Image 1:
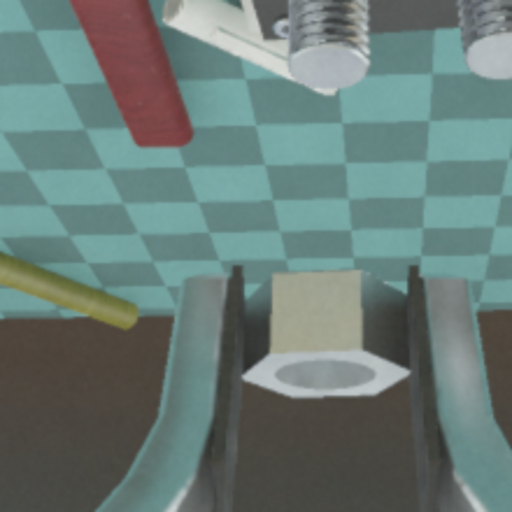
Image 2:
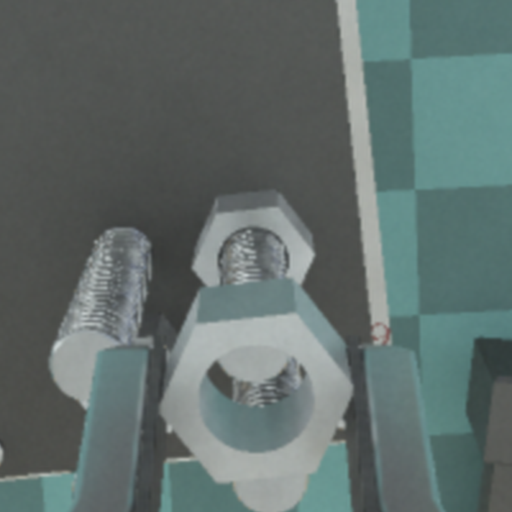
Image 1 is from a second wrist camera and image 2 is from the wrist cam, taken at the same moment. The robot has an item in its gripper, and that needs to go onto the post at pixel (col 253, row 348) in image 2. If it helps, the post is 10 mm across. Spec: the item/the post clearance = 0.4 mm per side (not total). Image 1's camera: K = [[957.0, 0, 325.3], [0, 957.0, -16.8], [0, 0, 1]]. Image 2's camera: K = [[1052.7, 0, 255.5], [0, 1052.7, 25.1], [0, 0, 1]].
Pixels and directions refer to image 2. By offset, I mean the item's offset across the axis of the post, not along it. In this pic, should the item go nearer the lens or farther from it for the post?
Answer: Farther

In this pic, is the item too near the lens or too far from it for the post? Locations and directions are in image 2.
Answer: Too near
